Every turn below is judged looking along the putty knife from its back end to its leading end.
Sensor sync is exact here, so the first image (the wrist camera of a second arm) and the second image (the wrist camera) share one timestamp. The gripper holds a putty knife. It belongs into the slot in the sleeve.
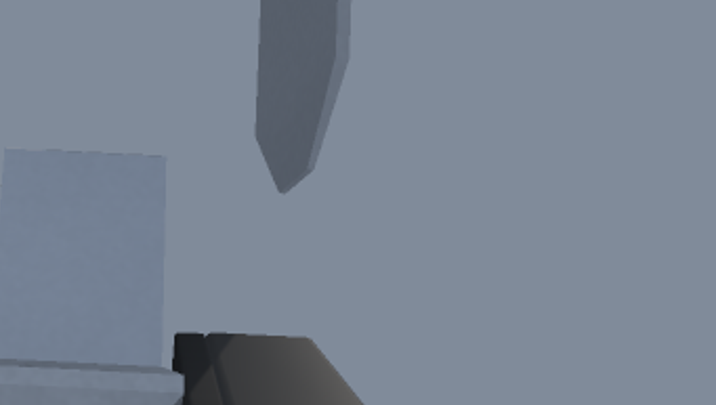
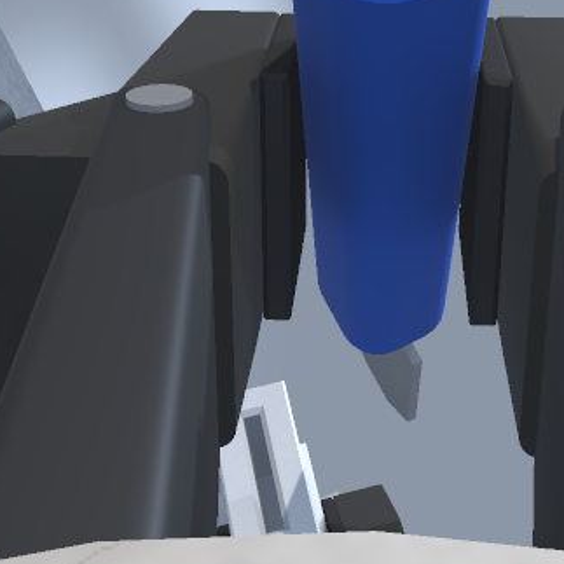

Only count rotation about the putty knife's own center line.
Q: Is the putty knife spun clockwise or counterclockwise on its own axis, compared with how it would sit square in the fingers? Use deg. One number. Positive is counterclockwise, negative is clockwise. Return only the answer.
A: +29
